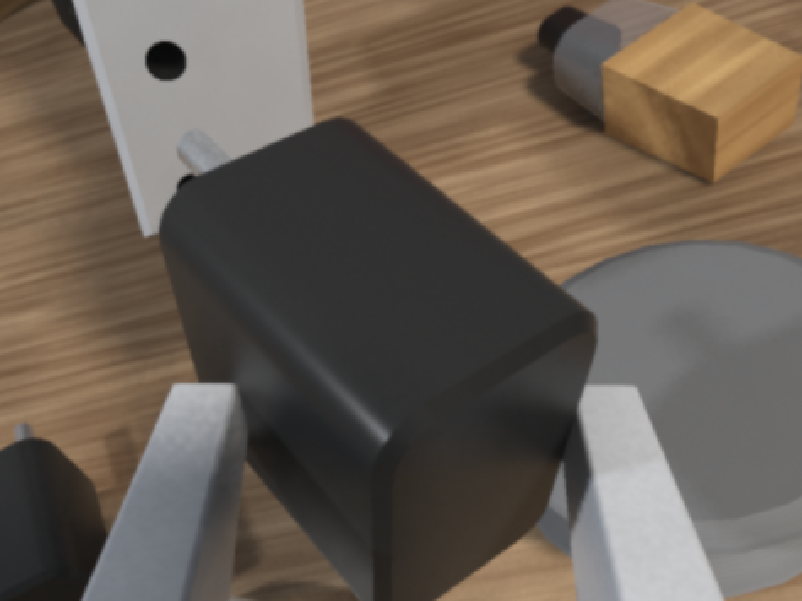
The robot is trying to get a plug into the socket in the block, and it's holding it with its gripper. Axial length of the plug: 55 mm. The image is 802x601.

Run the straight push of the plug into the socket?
No. Tilt the plug's rear end 20 degrees to the left and 3 degrees nearer to the camera, pivoting on its tip. Move the plug 2 mm nearer to the camera. Then slide it straight in.
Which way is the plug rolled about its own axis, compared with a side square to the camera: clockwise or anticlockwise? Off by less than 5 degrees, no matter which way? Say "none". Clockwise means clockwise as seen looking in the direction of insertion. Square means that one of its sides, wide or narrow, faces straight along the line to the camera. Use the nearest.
clockwise
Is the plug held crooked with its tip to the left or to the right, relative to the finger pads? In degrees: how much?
left, 38 degrees
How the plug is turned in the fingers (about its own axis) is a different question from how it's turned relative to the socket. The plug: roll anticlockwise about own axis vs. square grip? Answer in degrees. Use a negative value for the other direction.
-1
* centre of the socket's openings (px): (181, 129)
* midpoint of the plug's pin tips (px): (204, 209)
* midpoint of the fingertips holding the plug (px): (403, 403)
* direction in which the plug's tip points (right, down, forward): [-0.61, -0.66, 0.44]
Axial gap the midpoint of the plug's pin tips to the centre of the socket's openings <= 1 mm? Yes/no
no
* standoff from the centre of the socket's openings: 15 mm
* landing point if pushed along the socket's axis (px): (184, 144)
